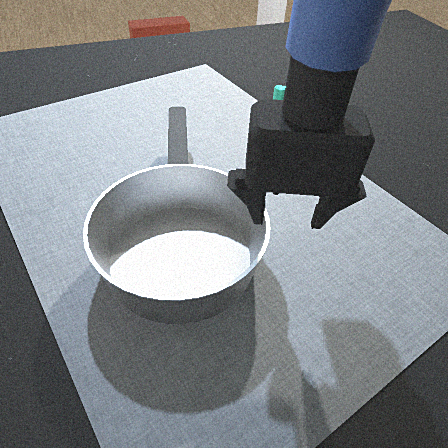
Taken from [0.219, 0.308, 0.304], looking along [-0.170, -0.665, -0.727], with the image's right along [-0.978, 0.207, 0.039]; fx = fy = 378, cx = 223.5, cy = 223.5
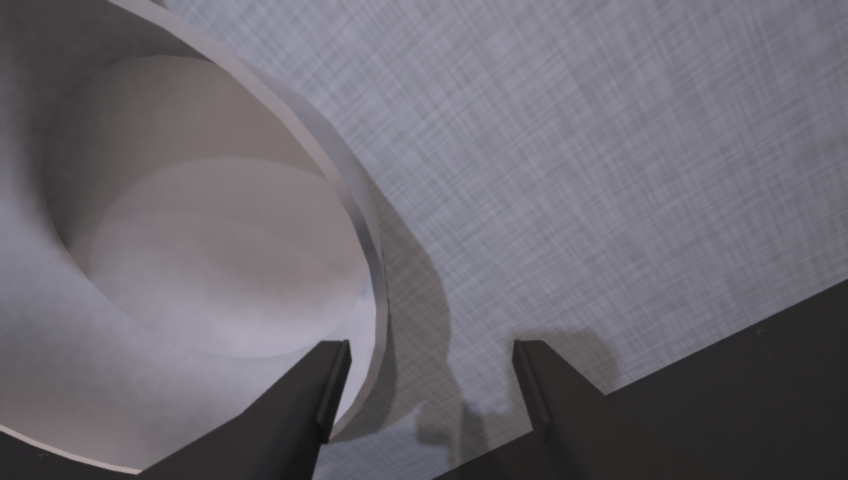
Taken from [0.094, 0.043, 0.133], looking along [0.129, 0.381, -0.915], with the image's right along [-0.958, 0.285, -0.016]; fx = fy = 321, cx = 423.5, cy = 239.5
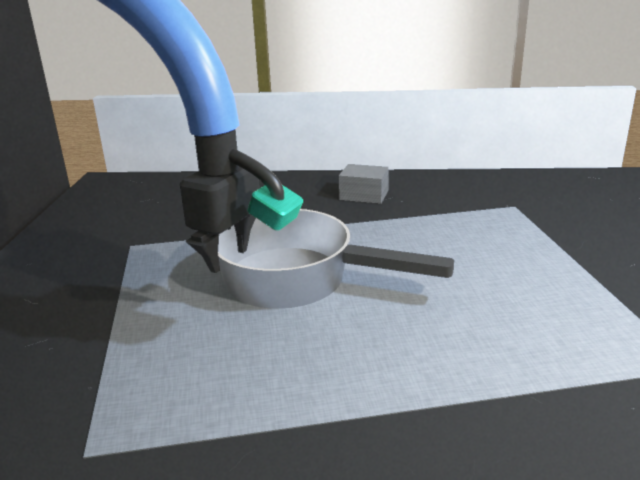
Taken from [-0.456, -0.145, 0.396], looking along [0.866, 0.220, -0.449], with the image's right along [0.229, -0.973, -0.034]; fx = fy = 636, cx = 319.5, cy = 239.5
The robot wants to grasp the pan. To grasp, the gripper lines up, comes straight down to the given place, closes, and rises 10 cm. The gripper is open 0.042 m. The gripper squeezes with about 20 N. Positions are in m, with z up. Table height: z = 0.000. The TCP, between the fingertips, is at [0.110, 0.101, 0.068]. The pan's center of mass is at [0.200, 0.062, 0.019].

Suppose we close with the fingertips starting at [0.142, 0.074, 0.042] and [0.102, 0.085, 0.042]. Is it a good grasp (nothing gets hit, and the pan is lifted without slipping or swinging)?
No
